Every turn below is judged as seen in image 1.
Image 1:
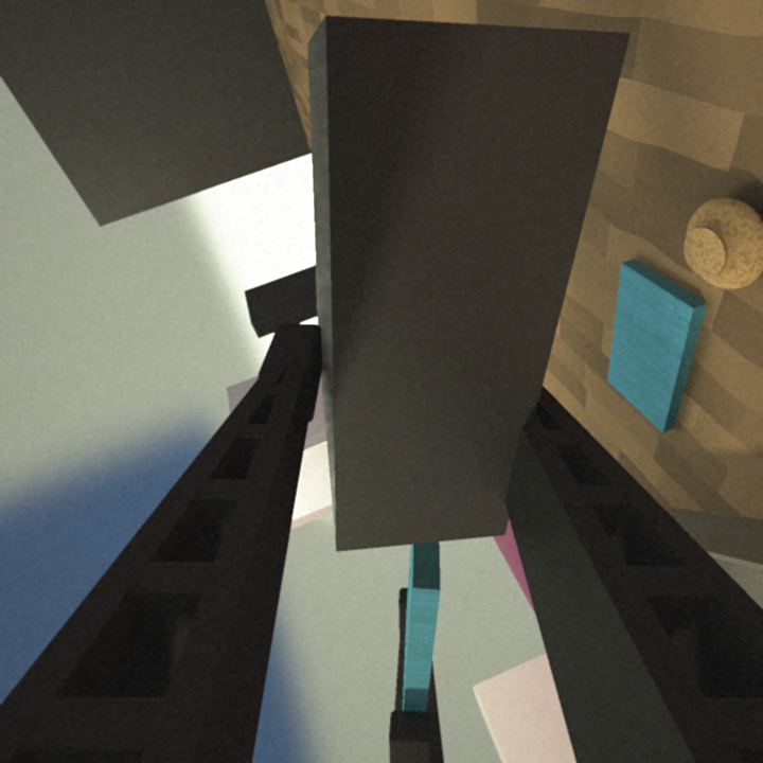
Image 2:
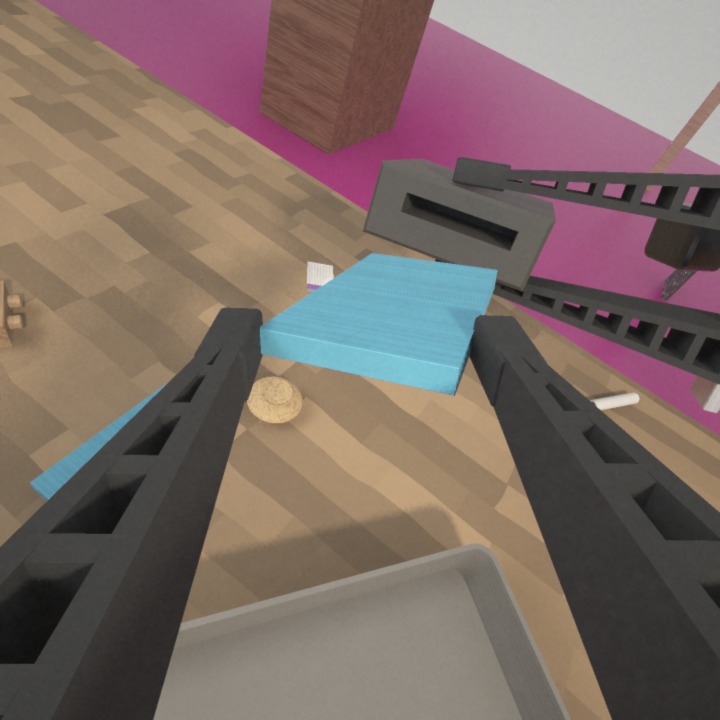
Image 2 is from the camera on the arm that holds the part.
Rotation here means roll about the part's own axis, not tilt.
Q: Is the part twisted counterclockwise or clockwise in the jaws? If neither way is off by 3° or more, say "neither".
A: neither
